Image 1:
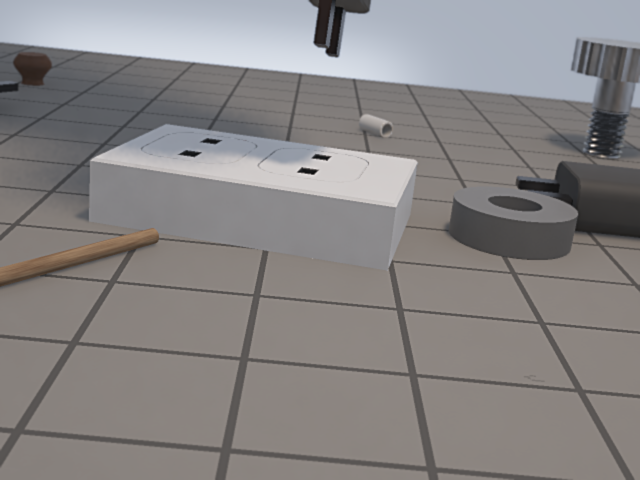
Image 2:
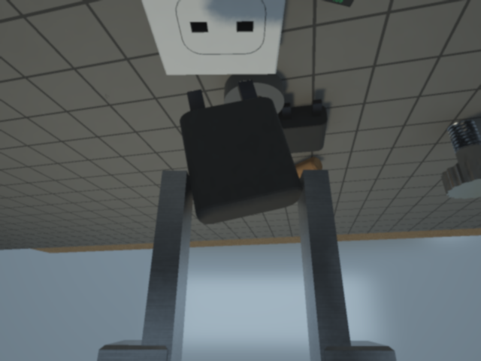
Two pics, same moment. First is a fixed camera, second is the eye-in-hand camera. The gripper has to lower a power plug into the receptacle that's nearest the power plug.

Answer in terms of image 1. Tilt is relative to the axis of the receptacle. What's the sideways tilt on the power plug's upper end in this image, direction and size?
Right, 3°
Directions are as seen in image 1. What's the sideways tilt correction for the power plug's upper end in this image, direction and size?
Left, 3°
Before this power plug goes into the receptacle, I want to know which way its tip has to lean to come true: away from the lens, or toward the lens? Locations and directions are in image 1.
Away from the lens
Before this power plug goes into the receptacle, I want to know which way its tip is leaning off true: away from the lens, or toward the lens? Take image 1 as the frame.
Toward the lens
